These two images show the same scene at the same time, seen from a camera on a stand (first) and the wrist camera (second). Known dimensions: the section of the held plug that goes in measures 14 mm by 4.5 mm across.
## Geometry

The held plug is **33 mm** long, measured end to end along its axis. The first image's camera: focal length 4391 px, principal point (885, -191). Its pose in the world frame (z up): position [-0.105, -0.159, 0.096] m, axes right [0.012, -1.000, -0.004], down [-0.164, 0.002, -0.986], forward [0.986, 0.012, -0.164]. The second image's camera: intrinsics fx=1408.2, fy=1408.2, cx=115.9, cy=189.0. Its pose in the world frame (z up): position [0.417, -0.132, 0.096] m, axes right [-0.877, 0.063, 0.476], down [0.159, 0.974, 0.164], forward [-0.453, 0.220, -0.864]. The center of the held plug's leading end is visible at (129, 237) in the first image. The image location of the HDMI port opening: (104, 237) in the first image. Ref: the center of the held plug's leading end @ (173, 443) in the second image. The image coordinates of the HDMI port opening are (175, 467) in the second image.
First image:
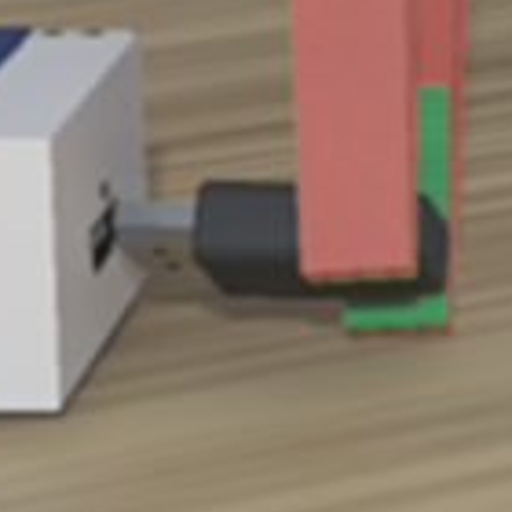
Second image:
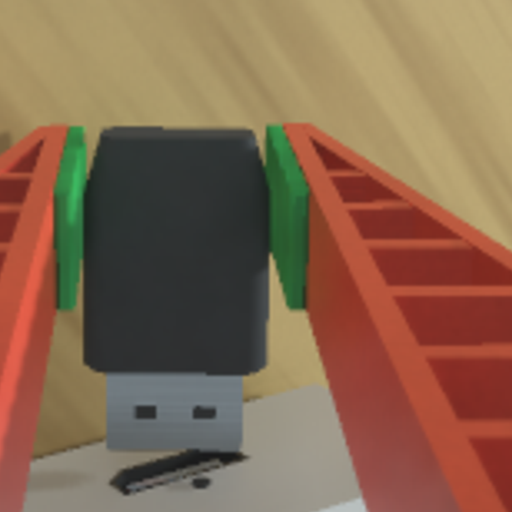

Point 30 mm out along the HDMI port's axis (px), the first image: (385, 236)
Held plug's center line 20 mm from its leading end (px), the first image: (314, 241)
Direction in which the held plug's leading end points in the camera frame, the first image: [-1.00, -0.01, 0.09]
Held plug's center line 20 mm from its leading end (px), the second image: (176, 258)
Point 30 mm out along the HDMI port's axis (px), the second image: (159, 191)
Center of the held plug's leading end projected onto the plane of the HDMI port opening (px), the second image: (175, 467)
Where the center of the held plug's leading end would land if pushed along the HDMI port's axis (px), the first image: (104, 237)
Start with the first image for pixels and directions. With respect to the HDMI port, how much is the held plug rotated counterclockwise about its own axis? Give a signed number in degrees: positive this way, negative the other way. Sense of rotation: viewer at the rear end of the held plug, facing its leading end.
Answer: -29.8
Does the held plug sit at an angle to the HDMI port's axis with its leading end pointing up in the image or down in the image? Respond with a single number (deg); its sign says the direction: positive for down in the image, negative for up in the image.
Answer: -1.1
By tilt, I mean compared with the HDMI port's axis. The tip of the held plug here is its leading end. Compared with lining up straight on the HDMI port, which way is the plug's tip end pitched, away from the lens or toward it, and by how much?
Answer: Away from the lens, 4.2°
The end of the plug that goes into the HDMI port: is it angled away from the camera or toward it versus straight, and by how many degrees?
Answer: Away from the camera, 4.2°
